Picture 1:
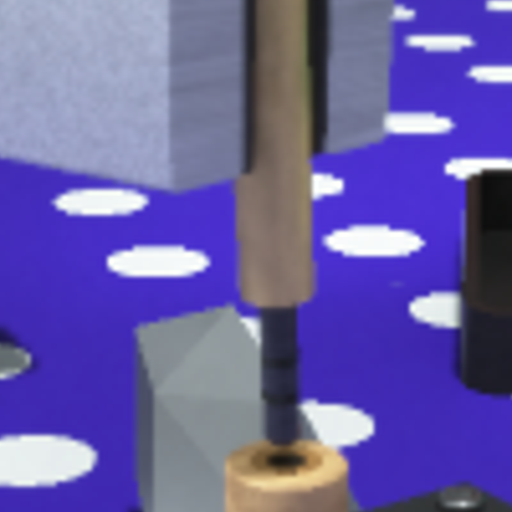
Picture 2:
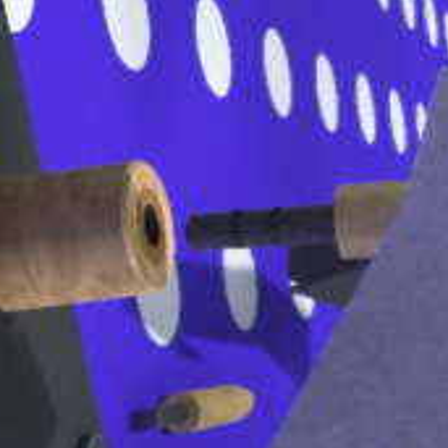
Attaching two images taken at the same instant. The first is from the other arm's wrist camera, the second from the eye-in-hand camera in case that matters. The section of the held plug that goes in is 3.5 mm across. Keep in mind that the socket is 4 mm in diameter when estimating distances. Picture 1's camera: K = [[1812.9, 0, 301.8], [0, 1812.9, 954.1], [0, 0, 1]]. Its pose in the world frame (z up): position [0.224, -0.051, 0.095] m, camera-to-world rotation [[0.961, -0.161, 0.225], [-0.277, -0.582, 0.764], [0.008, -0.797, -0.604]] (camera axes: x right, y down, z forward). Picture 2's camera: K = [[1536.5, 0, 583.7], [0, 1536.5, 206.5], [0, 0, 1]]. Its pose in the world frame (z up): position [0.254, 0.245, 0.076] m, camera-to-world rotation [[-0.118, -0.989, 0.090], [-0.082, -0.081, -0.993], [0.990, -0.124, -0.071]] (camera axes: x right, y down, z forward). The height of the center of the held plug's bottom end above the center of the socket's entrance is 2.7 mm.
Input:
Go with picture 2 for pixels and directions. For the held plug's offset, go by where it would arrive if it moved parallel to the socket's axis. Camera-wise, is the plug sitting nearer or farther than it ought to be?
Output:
farther
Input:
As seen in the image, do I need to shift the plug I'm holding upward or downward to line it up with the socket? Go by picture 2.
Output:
upward
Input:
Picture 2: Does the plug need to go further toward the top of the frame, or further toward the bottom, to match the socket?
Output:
Further toward the top
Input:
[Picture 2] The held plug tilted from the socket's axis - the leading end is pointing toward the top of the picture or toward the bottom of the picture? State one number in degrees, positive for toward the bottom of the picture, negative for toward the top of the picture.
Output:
-3
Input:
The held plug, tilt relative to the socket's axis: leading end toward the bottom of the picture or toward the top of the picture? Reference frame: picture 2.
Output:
up
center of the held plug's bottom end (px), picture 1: [282, 441]
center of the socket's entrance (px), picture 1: [286, 461]
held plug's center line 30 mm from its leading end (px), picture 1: [269, 103]
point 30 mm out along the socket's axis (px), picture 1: [287, 127]
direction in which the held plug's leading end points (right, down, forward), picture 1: [0.03, 0.77, 0.64]
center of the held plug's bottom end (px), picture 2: [188, 232]
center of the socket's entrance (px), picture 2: [151, 226]
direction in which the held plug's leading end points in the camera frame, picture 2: [-1.00, 0.07, 0.04]
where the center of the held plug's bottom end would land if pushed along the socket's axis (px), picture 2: [159, 236]
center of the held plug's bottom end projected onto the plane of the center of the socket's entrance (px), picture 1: [282, 468]
